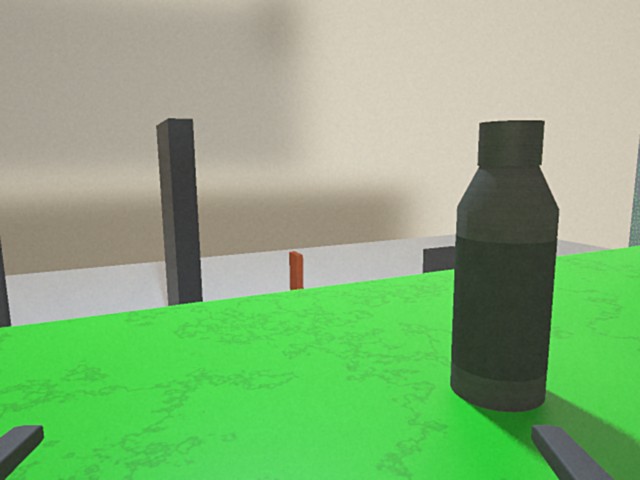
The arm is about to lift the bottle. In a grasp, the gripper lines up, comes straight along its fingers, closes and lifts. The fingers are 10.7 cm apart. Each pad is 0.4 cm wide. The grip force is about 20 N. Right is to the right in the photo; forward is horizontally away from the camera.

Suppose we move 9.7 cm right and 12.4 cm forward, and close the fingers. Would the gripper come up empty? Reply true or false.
false

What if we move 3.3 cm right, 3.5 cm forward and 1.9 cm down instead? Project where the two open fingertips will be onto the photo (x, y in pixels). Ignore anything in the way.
[228, 424] and [588, 424]
